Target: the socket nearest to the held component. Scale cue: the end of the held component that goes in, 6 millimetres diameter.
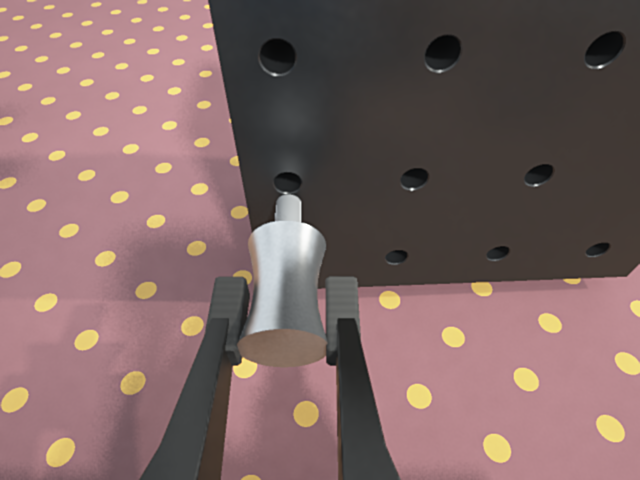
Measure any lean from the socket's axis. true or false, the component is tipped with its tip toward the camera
true
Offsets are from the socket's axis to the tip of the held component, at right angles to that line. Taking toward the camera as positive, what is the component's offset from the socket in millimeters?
-4.6 mm
